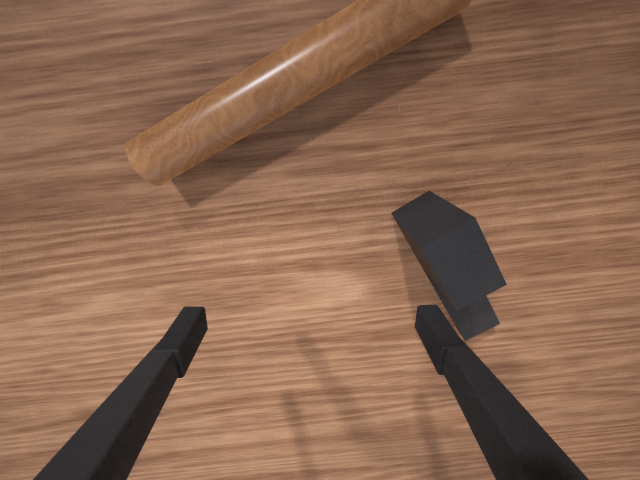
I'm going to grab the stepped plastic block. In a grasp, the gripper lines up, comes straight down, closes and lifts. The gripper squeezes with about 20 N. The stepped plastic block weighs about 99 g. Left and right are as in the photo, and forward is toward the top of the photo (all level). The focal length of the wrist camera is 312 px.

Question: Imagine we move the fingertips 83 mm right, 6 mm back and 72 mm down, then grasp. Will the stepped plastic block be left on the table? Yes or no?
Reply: Yes
